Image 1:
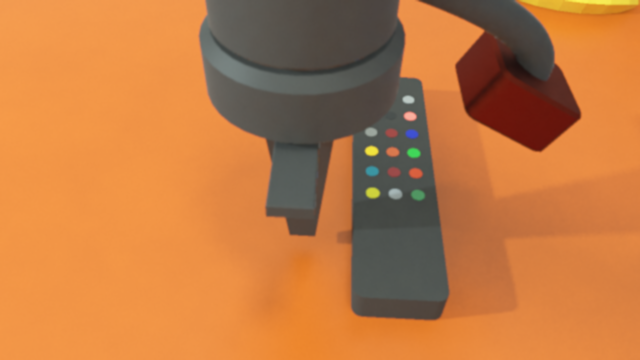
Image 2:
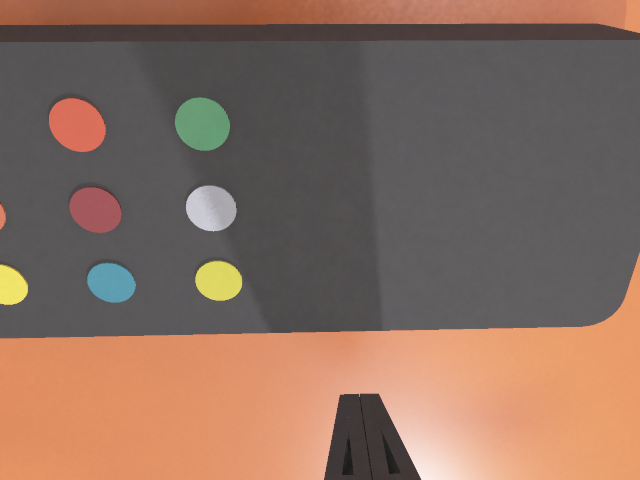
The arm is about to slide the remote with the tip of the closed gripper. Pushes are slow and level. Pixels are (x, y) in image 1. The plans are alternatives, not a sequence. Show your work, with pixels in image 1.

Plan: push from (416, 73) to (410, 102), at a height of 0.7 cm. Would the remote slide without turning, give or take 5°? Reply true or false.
Center of mass: (391, 178)
Looking along the push, its line passes 0.1 cm left of the center of mass.
That leaves almost no lever to turn it.
Answer: true

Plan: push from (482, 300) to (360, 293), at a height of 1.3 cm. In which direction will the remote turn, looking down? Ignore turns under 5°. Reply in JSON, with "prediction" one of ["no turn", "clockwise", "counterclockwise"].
Center of mass: (391, 178)
Looking along the push, its line passes 7.9 cm left of the center of mass.
Pushing on the left turns it clockwise.
Answer: {"prediction": "clockwise"}

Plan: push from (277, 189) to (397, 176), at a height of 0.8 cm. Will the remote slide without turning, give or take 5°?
Center of mass: (391, 178)
Looking along the push, its line passes 0.1 cm left of the center of mass.
That leaves almost no lever to turn it.
Answer: Yes.

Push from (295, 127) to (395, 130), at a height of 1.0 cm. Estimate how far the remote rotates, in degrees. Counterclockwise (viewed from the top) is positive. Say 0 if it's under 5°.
Center of mass: (391, 178)
Looking along the push, its line passes 4.0 cm left of the center of mass.
Pushing on the left turns it clockwise.
Answer: -20

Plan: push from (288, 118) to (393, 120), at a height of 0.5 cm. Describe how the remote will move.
Center of mass: (391, 178)
Looking along the push, its line passes 5.3 cm left of the center of mass.
Pushing on the left turns it clockwise.
Answer: It slides, and turns clockwise by about 20° (seen from above).
